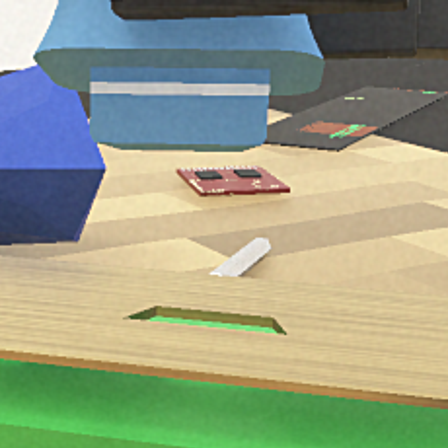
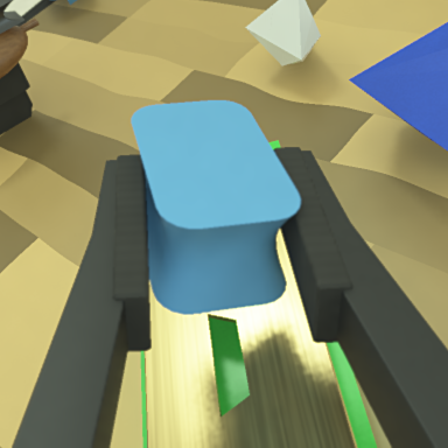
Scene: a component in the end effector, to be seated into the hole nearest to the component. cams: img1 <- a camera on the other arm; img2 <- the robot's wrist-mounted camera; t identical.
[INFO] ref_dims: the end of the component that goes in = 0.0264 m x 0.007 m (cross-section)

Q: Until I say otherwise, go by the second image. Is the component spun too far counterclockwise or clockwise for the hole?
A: Counterclockwise
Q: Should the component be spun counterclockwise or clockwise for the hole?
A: Clockwise
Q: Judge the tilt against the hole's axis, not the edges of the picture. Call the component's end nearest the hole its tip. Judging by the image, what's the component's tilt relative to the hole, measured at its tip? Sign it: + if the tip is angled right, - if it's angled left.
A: -19.6°
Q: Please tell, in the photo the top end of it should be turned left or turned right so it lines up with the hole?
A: left
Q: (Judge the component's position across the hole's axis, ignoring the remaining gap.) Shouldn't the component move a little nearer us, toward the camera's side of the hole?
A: Yes
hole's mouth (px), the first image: (208, 318)
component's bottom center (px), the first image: (179, 147)
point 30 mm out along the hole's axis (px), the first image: (214, 126)
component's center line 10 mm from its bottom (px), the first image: (181, 78)
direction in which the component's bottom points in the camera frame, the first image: [-0.03, 0.99, 0.16]
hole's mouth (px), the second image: (227, 358)
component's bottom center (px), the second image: (199, 269)
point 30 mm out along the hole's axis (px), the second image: (195, 279)
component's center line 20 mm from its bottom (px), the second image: (204, 202)
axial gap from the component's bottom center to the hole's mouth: 26 mm
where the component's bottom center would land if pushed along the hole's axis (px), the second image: (226, 337)
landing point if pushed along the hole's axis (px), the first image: (177, 314)
